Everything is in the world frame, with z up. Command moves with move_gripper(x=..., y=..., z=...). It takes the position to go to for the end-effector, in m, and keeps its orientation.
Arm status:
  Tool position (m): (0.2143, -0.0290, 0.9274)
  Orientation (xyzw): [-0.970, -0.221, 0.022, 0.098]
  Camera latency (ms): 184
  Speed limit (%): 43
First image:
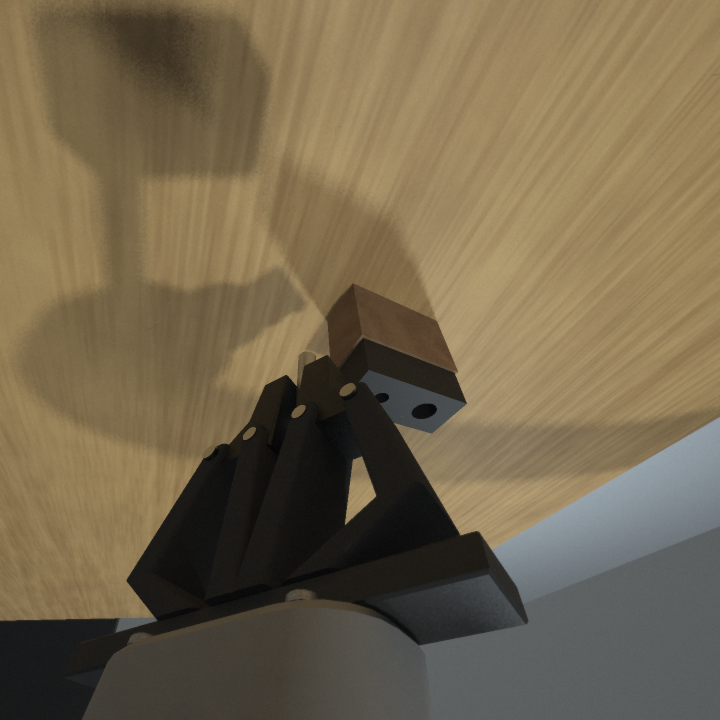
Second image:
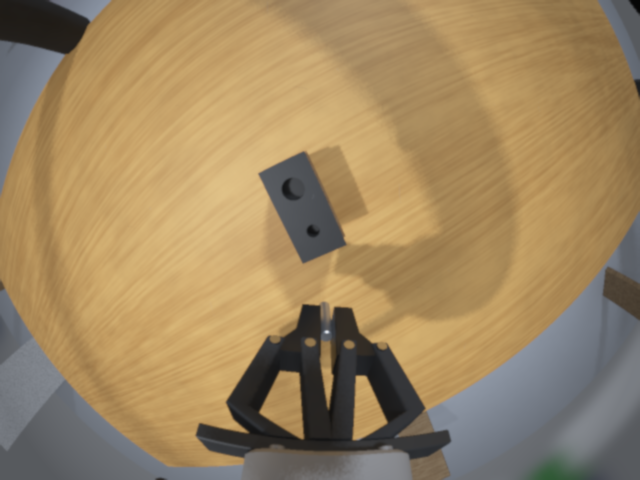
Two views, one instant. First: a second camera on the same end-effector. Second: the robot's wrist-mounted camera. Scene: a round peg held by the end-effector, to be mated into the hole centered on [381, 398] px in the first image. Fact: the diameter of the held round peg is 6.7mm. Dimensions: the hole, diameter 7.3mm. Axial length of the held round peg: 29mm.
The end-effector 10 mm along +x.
move_gripper(x=0.2243, y=-0.0290, z=0.9274)

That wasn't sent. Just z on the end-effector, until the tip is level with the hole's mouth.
move_gripper(x=0.2143, y=-0.0290, z=0.9234)

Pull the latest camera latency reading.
184 ms
